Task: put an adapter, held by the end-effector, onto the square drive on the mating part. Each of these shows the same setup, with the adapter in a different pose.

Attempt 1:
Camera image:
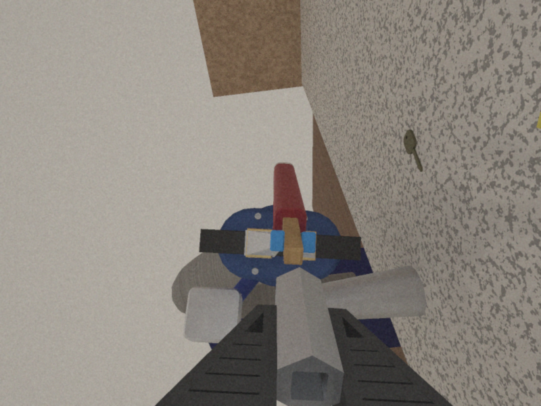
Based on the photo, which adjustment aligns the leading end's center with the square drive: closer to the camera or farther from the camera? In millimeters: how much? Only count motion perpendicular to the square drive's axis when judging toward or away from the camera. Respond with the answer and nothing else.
0.0 mm

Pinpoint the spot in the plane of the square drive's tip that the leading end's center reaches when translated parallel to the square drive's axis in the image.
[293, 257]

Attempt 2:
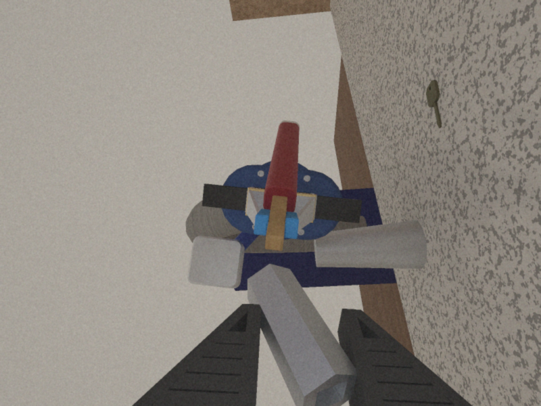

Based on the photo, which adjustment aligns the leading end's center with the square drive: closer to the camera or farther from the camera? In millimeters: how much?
5.8 mm farther

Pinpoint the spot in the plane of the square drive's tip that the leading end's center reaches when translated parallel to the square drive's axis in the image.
[275, 230]

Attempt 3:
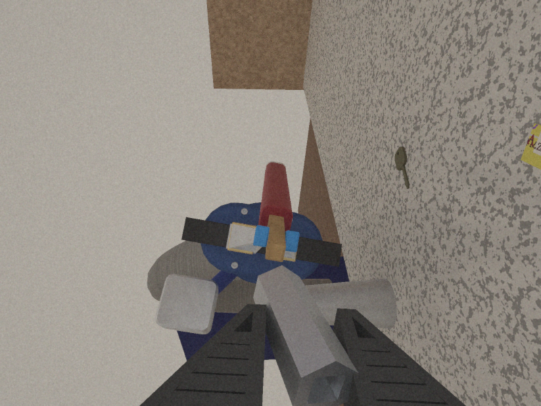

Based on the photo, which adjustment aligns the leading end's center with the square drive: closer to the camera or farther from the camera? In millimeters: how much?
1.2 mm farther

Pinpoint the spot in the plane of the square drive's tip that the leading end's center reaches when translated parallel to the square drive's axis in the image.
[276, 250]

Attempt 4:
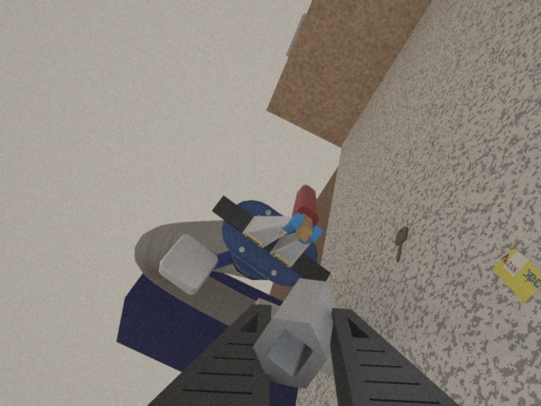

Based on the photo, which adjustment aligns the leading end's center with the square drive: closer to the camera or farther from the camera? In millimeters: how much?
0.3 mm farther

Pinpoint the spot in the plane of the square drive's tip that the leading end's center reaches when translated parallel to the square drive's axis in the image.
[309, 234]

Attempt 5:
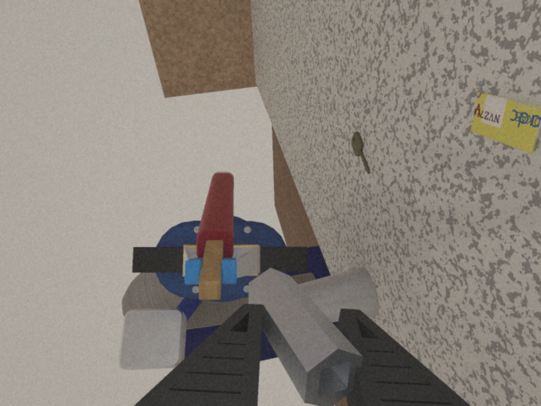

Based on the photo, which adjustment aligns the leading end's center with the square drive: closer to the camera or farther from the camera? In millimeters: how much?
3.3 mm farther

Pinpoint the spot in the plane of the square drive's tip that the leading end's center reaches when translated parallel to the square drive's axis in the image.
[267, 279]
